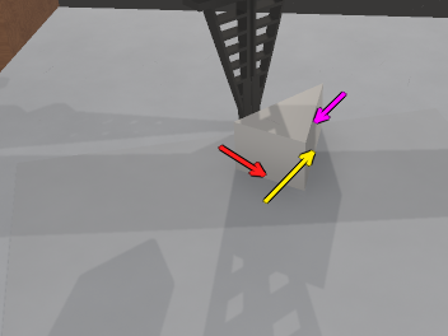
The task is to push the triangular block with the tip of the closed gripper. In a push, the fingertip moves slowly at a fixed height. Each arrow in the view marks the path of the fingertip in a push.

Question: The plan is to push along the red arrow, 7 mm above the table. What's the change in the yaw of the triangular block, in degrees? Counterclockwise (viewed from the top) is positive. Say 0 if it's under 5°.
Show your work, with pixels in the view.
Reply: The push goes from [221, 147] to [262, 174].
In the view, it goes mostly right.
The center of mass is at [288, 138]. Projected to the push's height, it's at [288, 153].
The push's line passes below the center of mass.
Pushing right, below the center of mass, turns it counterclockwise.
Answer: 35
